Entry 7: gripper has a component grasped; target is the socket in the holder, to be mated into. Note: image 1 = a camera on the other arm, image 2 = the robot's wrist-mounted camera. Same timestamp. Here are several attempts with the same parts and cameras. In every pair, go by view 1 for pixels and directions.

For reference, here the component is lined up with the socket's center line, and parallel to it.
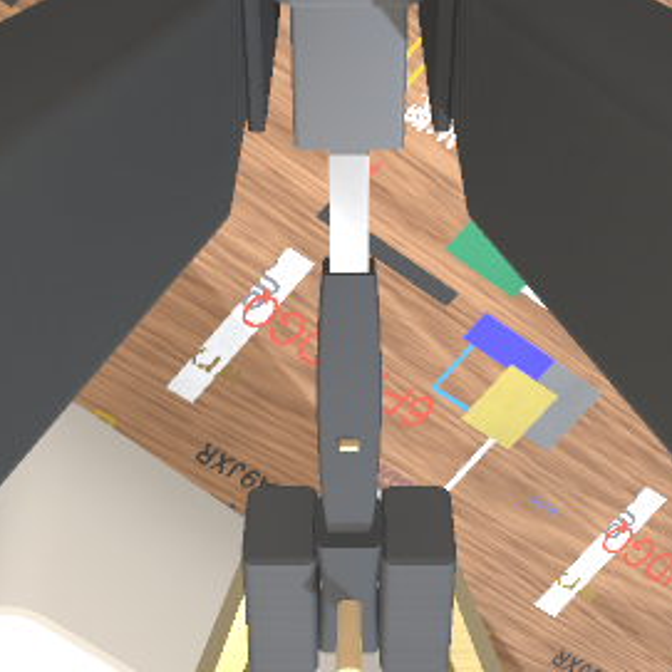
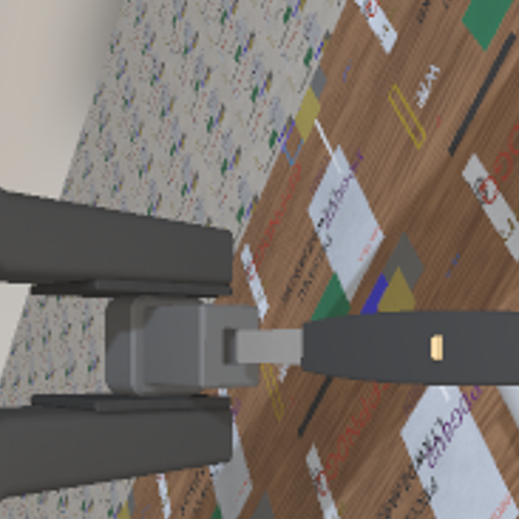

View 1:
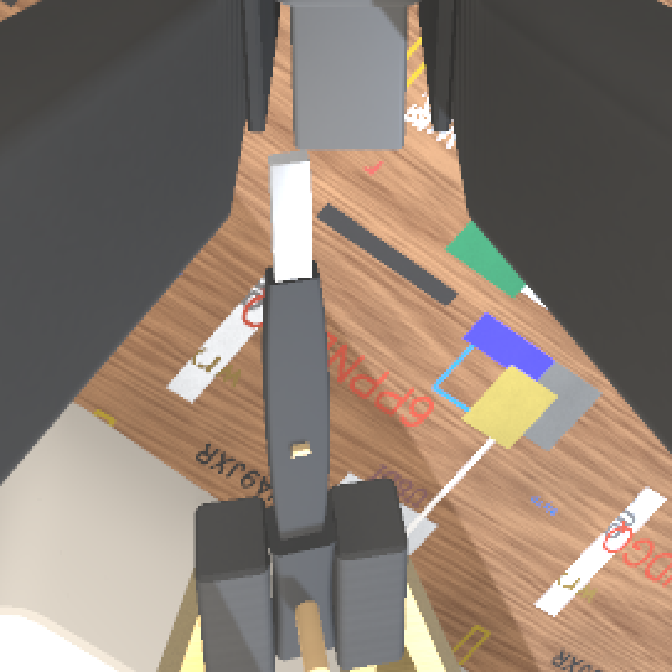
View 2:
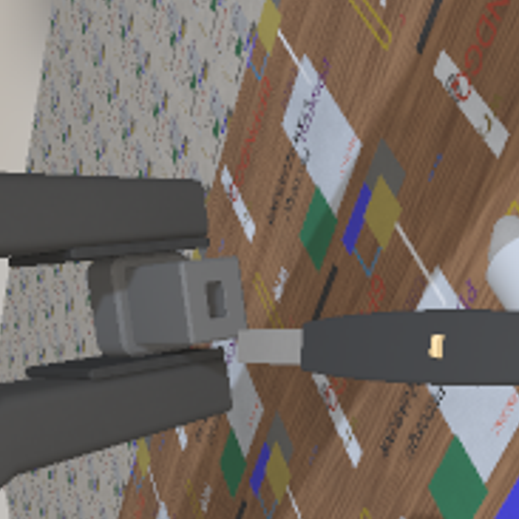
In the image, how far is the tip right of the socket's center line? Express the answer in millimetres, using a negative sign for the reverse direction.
-5.8

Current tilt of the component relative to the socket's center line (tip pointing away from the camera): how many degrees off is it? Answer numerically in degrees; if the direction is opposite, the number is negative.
0
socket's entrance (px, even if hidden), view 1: (349, 126)
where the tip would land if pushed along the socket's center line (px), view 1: (288, 123)

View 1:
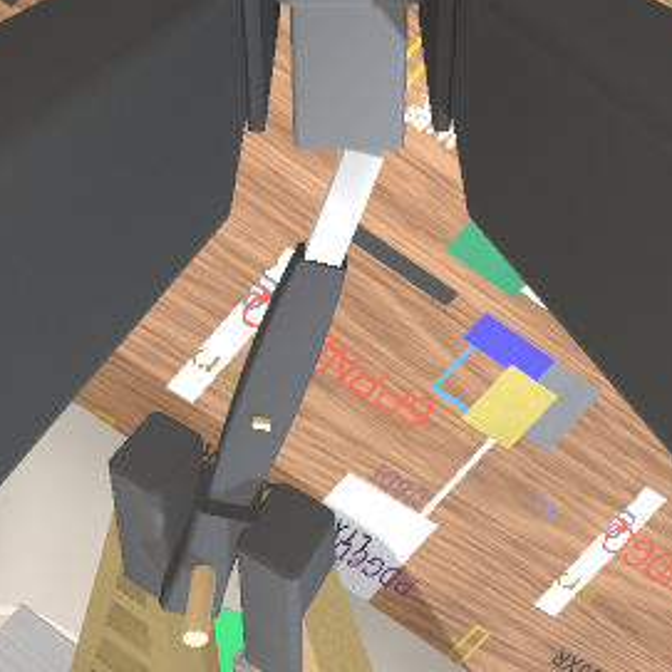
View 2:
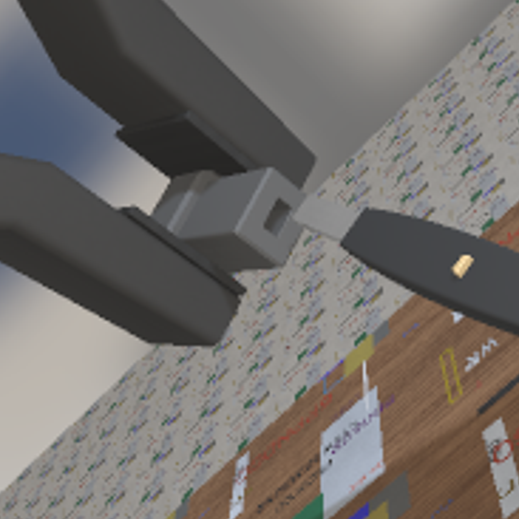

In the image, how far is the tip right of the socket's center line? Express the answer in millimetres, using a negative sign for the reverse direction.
1.5

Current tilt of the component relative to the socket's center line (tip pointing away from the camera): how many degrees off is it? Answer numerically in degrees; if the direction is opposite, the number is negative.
-1
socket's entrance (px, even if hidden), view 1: (349, 126)
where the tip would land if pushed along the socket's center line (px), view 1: (365, 119)

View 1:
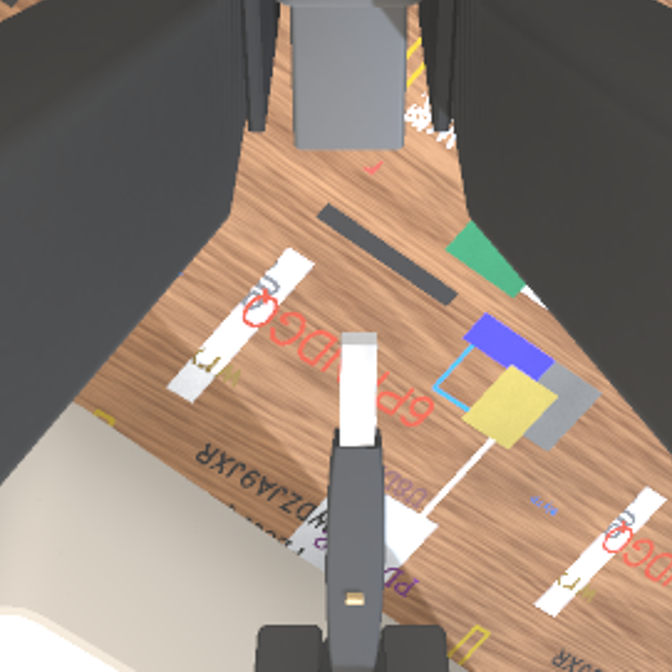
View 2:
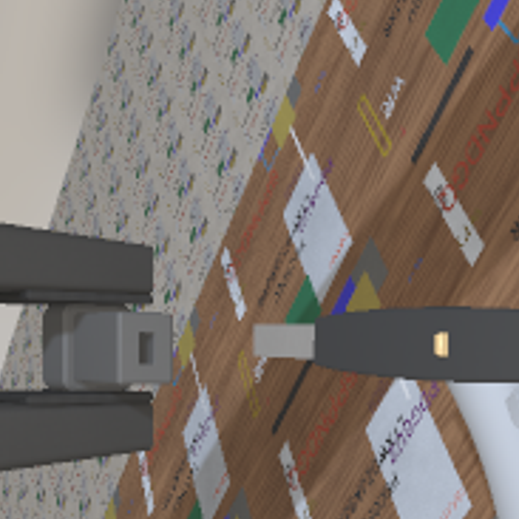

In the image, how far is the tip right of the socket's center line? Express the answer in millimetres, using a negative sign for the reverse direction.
1.1

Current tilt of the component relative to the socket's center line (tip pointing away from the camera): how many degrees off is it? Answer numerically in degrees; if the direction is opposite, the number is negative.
2
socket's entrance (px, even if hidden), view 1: (349, 126)
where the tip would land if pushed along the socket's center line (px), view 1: (360, 119)
